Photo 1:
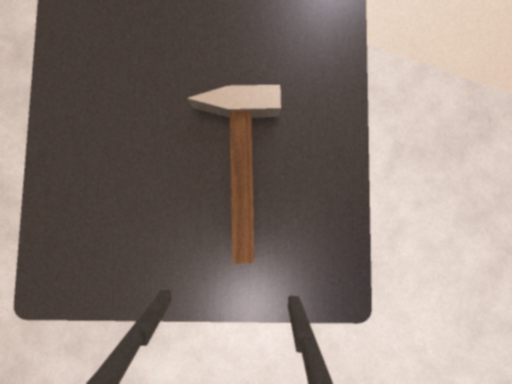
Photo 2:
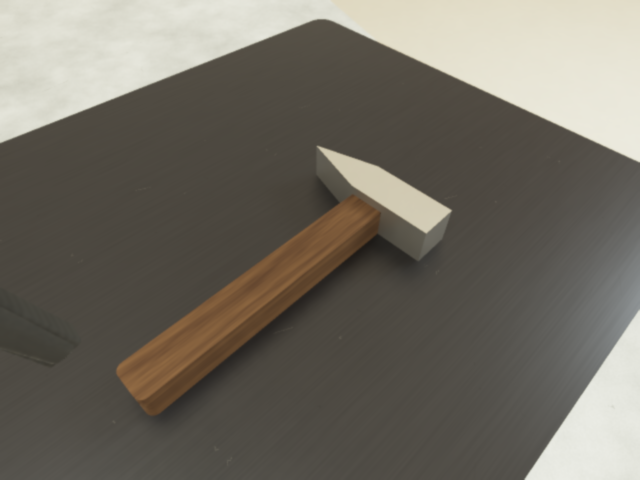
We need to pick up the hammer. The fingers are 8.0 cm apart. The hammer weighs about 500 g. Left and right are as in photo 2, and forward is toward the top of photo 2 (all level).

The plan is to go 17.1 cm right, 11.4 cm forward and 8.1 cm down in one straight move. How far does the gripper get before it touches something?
All the way
